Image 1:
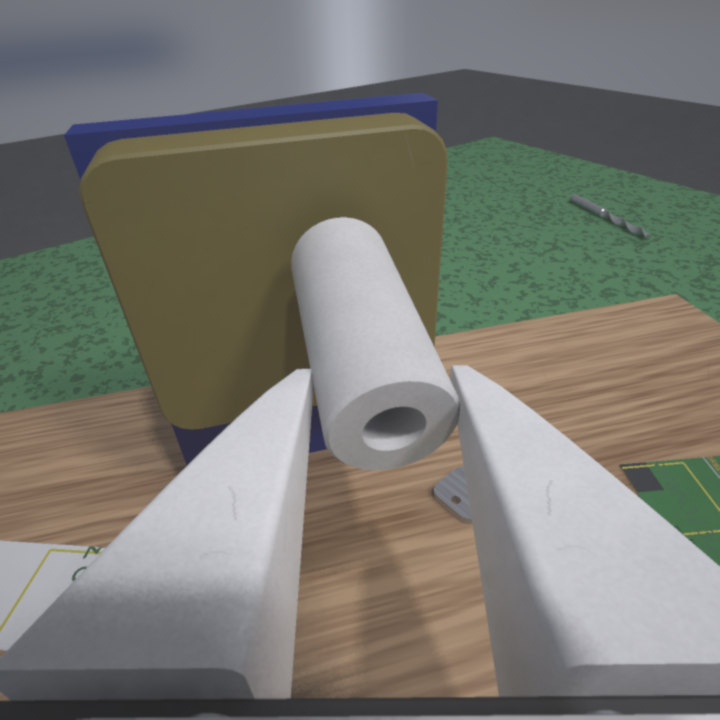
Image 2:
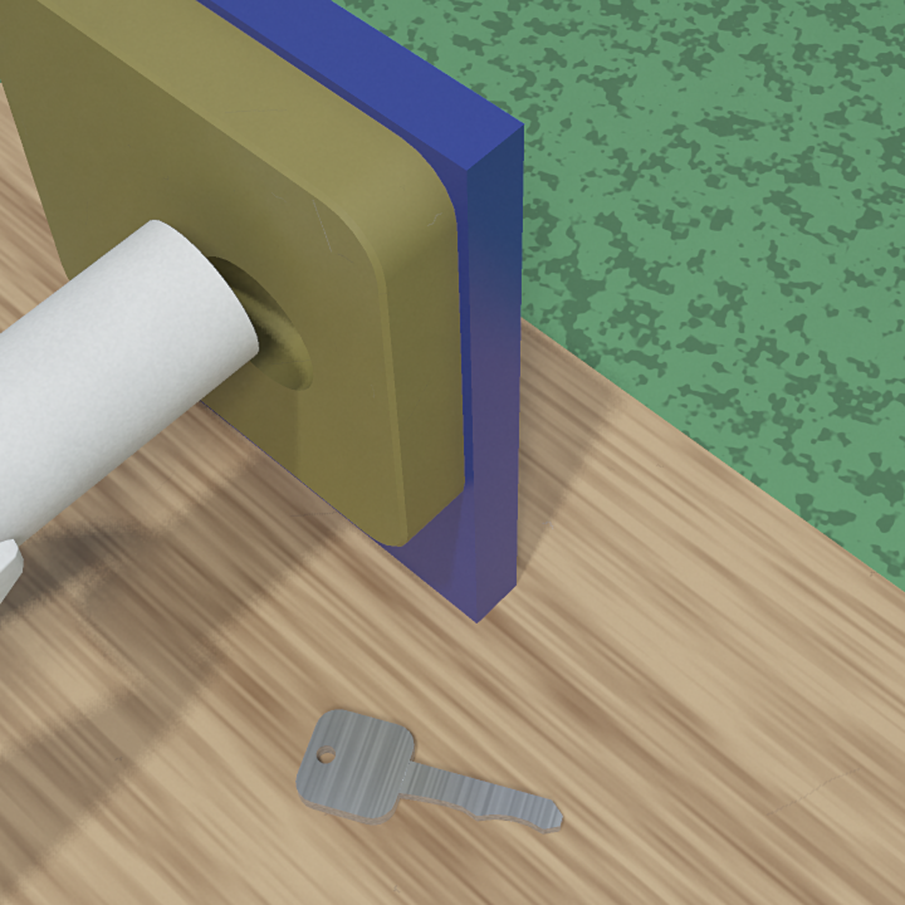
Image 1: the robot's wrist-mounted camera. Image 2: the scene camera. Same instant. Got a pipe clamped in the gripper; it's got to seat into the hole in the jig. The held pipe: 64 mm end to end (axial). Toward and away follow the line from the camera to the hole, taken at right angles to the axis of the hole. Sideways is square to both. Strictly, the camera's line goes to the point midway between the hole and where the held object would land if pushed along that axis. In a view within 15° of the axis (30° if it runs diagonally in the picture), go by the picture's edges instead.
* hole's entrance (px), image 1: x=341, y=295
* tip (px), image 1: x=339, y=262
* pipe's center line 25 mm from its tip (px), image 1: x=356, y=312
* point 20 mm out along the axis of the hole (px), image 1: x=356, y=328
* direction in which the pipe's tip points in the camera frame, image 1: [-0.20, -0.66, 0.73]
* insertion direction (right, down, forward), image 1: [-0.25, -0.59, 0.77]
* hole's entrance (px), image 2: x=255, y=324
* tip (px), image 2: x=202, y=289
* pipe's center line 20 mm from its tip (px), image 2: x=109, y=362
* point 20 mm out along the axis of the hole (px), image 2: x=170, y=392
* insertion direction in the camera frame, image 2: [0.68, -0.62, 0.40]
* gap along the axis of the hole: 8.1 mm
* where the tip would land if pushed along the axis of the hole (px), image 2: x=237, y=261
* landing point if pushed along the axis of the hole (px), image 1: x=333, y=251
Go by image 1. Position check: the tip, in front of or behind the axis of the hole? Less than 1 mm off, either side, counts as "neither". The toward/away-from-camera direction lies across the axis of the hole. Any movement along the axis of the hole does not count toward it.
in front
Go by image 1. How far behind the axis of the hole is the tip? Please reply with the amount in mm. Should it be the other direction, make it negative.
-15.5
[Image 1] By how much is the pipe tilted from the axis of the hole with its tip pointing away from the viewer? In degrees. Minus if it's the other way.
-3
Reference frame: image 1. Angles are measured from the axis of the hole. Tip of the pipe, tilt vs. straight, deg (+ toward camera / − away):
3°
